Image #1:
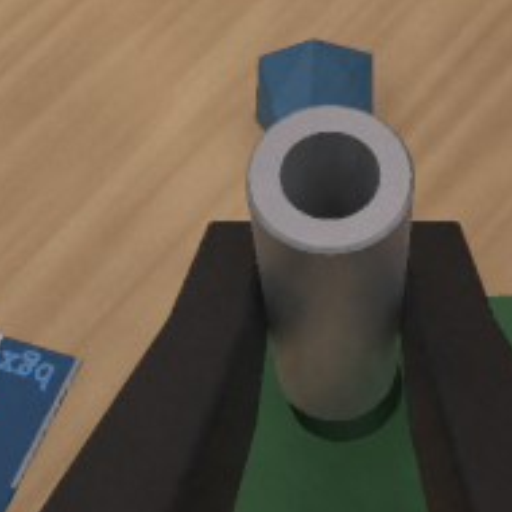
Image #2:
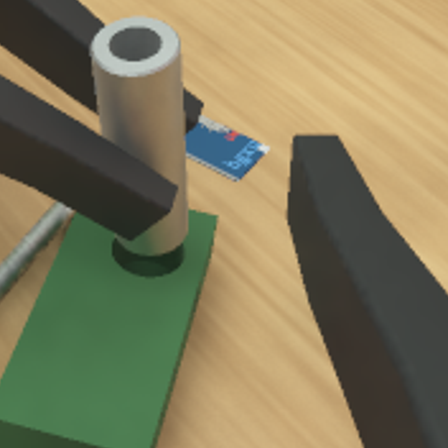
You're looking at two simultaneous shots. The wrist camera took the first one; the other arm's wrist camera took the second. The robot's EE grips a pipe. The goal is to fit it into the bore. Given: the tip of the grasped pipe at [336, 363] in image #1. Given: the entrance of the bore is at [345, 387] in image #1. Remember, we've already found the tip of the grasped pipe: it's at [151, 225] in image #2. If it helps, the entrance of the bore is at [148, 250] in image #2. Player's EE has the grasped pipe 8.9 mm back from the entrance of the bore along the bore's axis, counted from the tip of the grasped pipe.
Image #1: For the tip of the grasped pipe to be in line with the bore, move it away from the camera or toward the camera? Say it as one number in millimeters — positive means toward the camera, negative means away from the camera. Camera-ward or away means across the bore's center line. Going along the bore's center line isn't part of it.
0.1

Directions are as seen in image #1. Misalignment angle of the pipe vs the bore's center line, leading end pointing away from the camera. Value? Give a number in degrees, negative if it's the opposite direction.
8

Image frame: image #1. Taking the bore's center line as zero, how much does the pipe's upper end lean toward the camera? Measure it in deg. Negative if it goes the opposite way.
8

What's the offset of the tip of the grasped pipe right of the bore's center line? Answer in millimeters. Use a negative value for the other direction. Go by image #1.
0.1

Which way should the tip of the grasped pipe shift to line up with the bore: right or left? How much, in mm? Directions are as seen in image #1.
Left, 0.1 mm

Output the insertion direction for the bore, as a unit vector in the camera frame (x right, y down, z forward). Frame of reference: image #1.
[0.16, 0.48, 0.86]

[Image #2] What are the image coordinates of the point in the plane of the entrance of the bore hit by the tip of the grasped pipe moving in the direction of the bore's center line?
[148, 250]

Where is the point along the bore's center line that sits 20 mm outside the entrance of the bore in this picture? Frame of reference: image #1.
[323, 331]

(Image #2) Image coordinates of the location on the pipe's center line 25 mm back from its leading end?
[145, 157]

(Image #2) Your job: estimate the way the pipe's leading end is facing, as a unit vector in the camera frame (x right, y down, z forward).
[0.06, 0.65, 0.76]

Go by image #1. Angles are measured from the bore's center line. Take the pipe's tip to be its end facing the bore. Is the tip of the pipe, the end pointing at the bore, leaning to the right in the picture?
No

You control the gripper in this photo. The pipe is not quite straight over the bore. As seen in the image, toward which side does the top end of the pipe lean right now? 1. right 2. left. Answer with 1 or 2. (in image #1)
1

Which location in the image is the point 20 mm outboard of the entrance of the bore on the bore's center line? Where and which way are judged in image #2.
[154, 192]

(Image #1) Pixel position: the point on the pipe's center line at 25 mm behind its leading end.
[334, 299]

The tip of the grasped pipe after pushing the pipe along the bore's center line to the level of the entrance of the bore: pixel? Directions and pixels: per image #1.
[345, 387]
